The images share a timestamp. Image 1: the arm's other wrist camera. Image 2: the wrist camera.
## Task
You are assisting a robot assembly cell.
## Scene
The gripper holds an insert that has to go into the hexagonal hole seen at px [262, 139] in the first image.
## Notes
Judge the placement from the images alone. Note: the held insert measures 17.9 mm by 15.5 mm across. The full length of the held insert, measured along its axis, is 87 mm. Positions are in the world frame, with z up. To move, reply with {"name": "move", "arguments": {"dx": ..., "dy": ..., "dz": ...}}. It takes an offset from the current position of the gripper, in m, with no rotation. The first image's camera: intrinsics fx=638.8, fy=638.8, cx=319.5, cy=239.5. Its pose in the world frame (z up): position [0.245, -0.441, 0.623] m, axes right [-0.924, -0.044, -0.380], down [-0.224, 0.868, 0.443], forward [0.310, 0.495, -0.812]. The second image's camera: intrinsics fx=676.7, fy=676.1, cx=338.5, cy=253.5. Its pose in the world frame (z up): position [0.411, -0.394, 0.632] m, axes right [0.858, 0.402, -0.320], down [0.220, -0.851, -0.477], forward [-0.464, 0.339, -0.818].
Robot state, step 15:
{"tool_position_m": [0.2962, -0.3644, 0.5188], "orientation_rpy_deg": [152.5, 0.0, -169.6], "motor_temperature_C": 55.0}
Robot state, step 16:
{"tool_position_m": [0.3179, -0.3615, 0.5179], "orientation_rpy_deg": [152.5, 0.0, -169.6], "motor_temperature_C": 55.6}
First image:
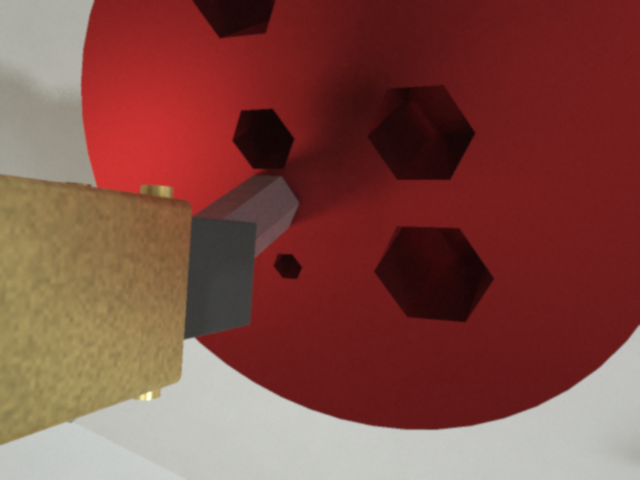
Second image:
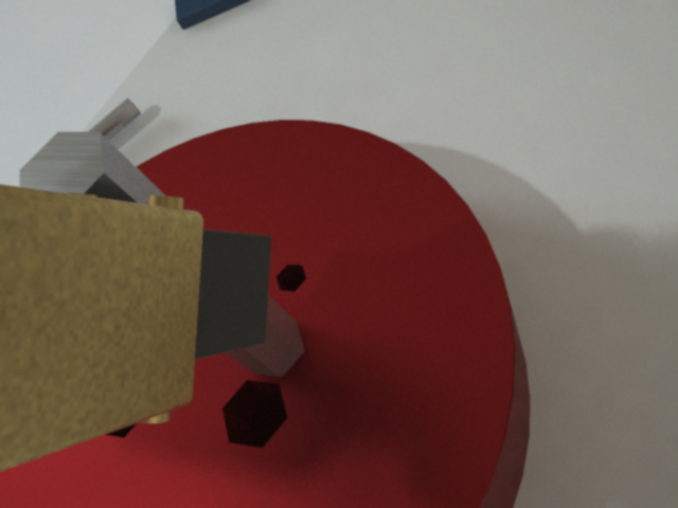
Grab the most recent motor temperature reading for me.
55.6 C
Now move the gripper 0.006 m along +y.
{"name": "move", "arguments": {"dx": 0.0000, "dy": 0.0060, "dz": 0.0000}}
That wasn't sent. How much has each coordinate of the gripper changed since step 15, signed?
[0.0217, 0.0029, -0.0009]
